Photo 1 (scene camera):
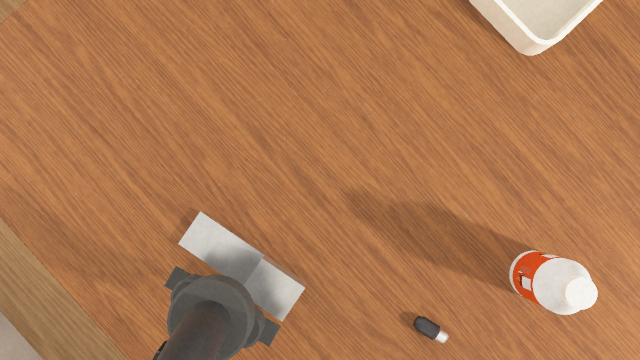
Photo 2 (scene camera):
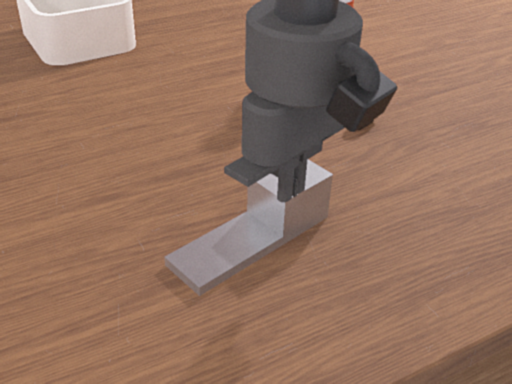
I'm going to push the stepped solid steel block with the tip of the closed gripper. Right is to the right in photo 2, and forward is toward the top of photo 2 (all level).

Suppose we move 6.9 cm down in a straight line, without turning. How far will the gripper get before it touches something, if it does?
About 6.0 cm
